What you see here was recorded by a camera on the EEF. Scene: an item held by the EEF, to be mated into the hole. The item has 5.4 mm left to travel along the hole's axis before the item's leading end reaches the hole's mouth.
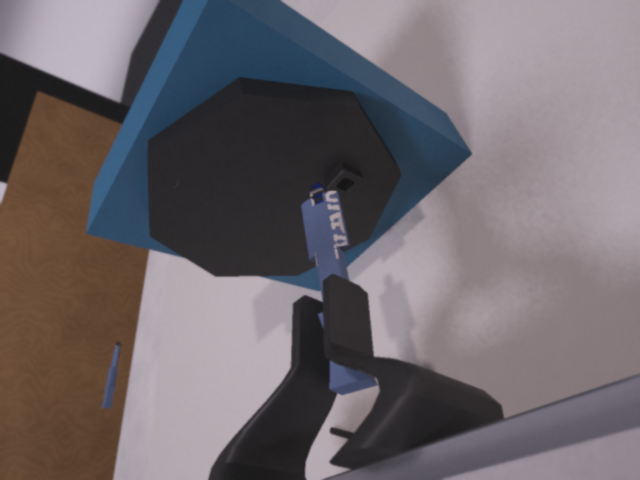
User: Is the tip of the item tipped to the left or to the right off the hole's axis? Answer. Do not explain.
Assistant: right
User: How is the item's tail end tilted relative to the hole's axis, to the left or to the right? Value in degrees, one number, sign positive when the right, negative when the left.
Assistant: -5
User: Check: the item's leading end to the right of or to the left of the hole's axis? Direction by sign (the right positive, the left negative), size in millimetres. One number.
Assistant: -8
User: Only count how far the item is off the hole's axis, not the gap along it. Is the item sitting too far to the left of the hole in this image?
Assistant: Yes
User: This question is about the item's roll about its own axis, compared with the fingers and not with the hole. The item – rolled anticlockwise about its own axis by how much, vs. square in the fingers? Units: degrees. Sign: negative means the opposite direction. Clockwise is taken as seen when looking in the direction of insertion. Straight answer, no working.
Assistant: -26
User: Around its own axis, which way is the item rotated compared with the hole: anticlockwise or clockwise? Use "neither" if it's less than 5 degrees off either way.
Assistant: clockwise
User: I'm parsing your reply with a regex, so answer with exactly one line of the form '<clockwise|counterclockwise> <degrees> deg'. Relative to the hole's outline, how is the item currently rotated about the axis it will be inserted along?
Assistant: clockwise 26 deg
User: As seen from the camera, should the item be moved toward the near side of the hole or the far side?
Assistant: far
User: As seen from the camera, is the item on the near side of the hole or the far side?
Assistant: near
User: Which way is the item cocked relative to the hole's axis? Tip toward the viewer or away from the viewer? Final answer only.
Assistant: toward
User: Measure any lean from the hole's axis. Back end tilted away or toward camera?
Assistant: away
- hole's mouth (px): (345, 184)
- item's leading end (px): (316, 184)
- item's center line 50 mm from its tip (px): (347, 351)
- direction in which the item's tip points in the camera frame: [-0.14, -0.81, 0.57]
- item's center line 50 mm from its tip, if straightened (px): (362, 342)
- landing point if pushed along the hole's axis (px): (313, 171)
